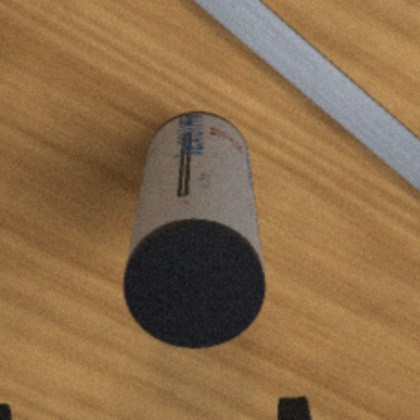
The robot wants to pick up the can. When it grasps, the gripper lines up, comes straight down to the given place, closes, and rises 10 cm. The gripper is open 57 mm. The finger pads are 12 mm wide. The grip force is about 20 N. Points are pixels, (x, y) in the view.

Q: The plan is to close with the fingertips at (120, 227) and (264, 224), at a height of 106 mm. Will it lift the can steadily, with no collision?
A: Yes.
